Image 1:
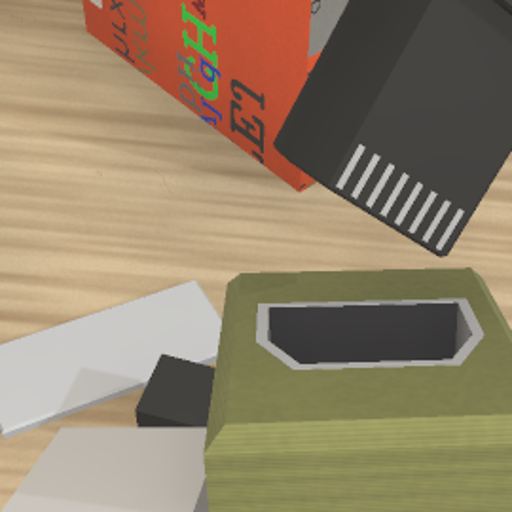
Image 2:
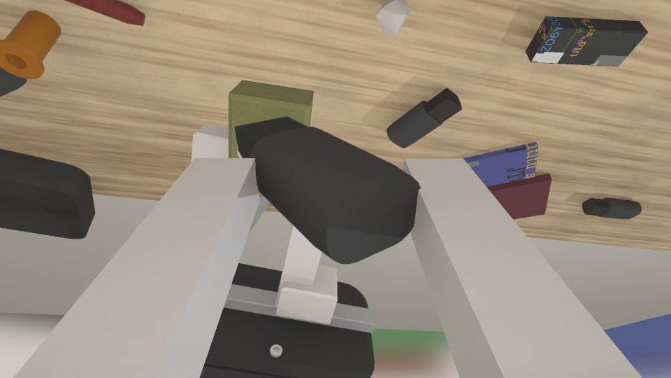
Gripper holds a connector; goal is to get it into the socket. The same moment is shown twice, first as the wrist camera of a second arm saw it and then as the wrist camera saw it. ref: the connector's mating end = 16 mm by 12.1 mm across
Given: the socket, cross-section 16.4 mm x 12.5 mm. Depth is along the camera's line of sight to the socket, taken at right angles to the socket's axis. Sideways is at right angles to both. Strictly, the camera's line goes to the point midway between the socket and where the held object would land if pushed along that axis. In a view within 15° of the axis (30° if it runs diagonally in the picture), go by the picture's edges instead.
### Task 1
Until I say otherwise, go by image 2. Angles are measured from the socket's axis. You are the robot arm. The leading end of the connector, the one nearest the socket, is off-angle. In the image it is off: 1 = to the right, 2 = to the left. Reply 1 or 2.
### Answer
2

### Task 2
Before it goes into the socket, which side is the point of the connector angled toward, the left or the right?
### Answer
It's angled toward the left.

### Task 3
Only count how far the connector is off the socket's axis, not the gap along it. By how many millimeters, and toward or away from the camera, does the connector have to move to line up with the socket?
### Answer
7 mm away from the camera.

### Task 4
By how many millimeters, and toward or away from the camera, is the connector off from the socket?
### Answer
7 mm toward the camera.

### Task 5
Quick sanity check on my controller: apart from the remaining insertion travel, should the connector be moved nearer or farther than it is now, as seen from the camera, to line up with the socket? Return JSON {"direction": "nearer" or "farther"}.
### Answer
{"direction": "farther"}

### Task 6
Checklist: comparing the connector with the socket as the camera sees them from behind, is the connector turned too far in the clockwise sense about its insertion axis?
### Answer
No

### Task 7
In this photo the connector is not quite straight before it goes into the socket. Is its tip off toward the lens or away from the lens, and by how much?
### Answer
Away from the lens, 19°
